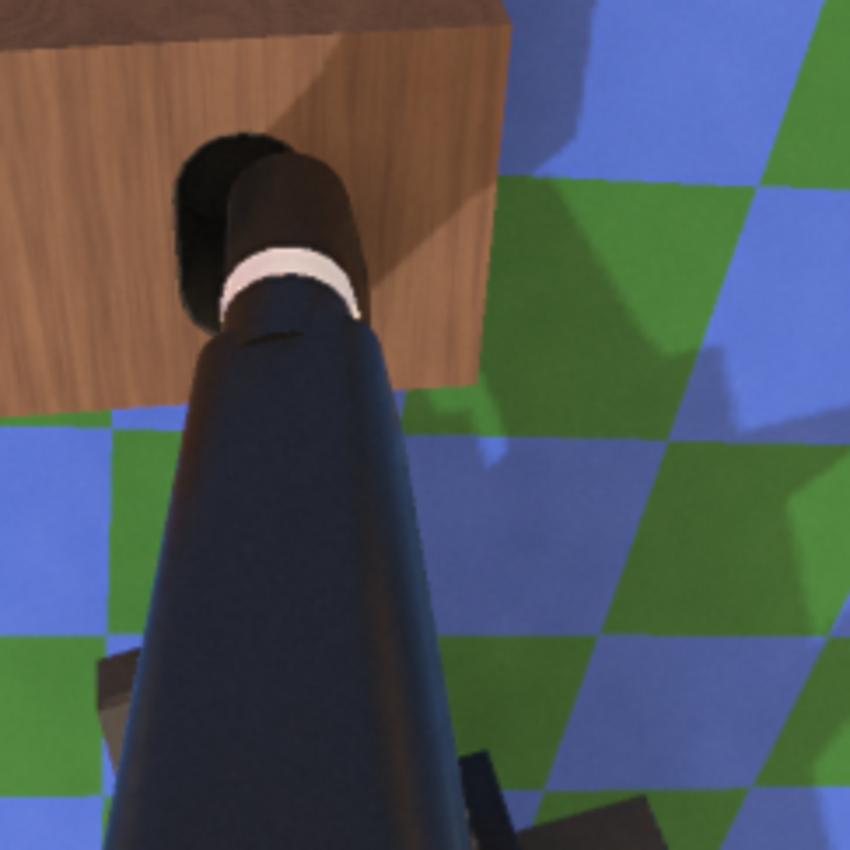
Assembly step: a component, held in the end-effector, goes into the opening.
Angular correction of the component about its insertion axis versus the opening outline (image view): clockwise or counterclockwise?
clockwise
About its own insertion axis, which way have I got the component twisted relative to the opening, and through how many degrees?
Counterclockwise, through 13 degrees.
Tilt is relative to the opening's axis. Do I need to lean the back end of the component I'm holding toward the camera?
Yes.
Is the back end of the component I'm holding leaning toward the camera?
No.
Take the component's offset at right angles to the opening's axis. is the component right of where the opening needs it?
yes
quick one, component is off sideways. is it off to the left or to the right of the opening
to the right
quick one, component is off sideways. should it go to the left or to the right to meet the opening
to the left
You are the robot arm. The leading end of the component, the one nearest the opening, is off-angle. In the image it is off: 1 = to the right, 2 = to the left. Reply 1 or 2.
1
